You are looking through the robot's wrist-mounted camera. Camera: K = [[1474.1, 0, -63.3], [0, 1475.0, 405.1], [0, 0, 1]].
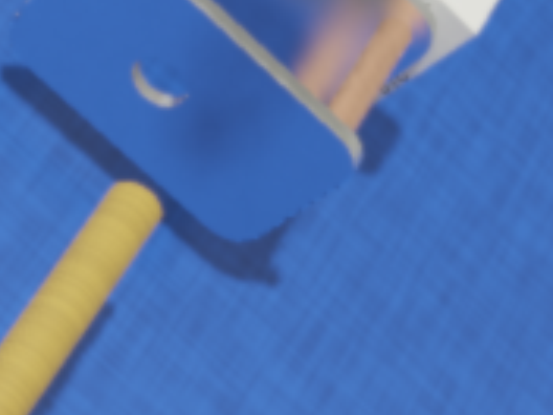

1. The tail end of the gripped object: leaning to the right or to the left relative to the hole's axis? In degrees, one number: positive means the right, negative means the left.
0
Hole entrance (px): [159, 81]
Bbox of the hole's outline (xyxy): [132, 56, 187, 106]
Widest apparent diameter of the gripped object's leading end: 52 px
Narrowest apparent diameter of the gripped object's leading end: 33 px
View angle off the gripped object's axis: 52°
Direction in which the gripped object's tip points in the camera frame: [0.52, -0.72, 0.46]
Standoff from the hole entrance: 21.2 mm
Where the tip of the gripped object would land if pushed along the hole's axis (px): [207, 100]
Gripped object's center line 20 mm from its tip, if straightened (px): [63, 308]
